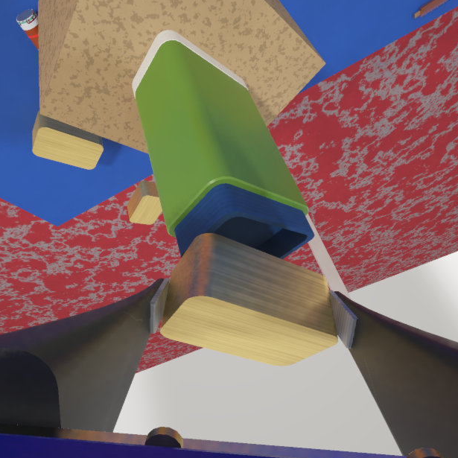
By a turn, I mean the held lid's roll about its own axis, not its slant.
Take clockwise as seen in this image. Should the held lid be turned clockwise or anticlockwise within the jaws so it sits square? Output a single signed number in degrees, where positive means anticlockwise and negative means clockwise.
25
